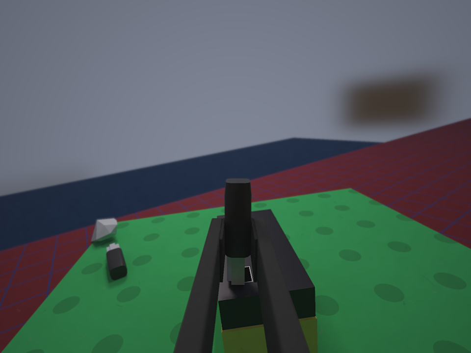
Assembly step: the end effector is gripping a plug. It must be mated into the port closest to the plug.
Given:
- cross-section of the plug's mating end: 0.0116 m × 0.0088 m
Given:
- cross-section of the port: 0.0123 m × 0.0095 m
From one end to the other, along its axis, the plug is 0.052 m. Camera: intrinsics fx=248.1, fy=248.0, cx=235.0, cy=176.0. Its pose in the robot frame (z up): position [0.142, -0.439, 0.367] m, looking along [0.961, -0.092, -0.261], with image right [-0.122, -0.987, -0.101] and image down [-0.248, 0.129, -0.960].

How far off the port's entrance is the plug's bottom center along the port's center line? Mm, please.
1.0 mm
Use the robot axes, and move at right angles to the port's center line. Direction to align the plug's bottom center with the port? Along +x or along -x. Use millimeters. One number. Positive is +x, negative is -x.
+3.8
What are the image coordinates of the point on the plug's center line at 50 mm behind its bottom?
(237, 183)
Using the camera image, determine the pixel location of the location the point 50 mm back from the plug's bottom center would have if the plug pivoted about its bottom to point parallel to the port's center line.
(227, 187)
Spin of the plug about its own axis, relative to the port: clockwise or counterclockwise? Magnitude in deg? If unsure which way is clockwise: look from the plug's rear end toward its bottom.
clockwise, 4°
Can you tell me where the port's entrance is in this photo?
(243, 274)
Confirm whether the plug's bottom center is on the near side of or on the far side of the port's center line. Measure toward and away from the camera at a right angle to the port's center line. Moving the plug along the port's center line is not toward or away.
near side
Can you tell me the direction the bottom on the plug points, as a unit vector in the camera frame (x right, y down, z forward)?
[0.00, 0.99, 0.16]
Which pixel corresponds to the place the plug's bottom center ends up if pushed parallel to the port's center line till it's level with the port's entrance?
(238, 280)
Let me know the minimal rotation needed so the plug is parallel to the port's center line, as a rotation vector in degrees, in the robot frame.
[-6, -5, 0]
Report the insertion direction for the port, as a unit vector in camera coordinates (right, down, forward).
[0.10, 0.96, 0.26]
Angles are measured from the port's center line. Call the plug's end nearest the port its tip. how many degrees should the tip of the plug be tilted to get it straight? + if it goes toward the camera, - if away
-6°
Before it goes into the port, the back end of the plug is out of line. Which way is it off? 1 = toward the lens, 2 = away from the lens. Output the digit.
2
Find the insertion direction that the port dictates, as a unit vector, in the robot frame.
[0.00, 0.00, -1.00]
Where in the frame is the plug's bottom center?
(237, 278)
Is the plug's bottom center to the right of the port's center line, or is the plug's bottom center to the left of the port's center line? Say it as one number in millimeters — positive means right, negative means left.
-3.4
